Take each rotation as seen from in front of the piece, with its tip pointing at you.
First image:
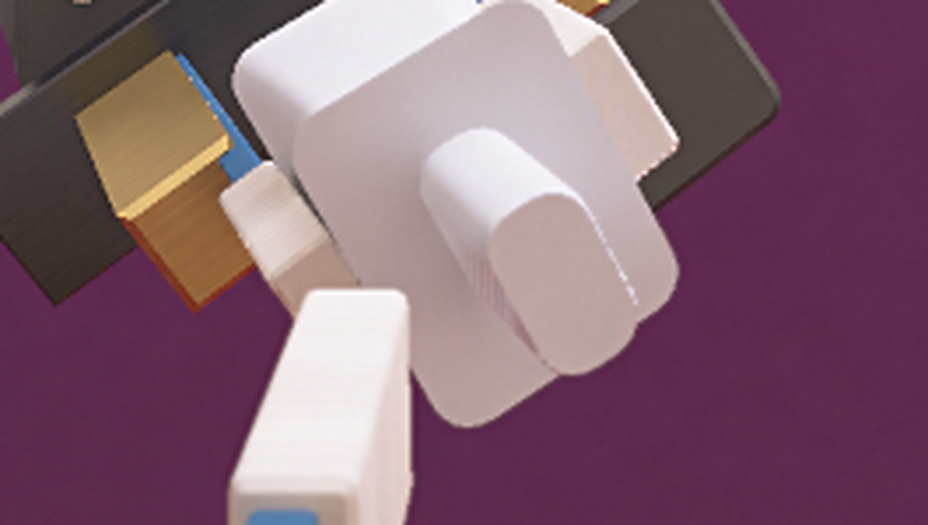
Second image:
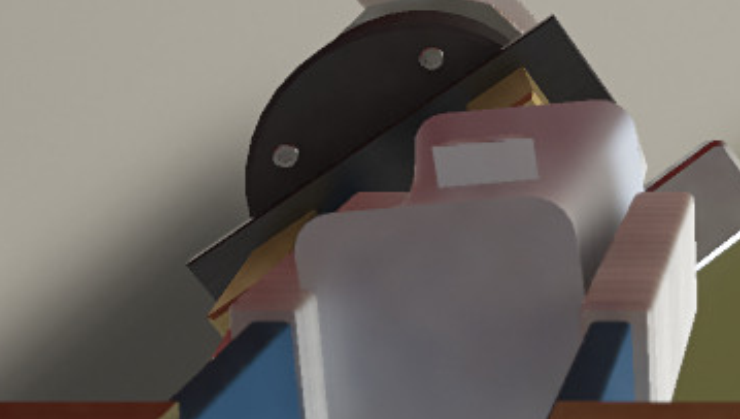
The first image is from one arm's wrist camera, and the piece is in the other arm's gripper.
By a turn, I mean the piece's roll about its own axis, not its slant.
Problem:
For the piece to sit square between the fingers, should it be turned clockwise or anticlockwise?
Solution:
anticlockwise
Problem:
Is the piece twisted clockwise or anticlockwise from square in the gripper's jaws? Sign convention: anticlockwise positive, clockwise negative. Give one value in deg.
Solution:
-5.3
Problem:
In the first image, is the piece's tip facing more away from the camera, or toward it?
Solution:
toward
